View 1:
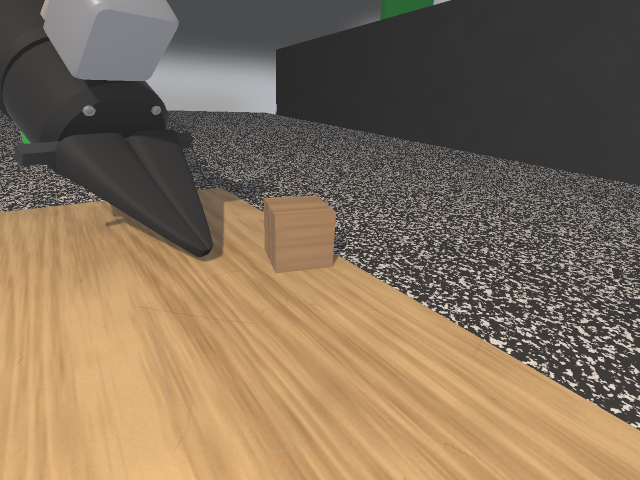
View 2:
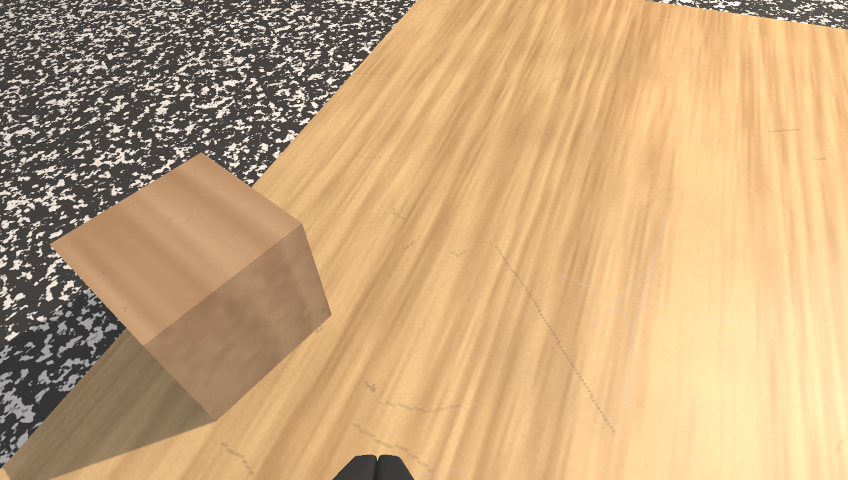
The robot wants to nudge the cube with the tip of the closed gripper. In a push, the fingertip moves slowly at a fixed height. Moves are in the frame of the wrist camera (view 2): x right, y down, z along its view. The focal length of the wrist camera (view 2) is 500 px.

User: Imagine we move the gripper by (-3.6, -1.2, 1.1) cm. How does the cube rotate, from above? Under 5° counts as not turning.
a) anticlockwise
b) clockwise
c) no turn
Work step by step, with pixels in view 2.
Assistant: The push goes from (378, 469) to (188, 375).
In view 2, it goes mostly left.
The center of mass is at (208, 284). Projected to the push's height, it's at (222, 306).
The push's line passes below the center of mass.
Pushing left, below the center of mass, turns it clockwise.
Answer: b
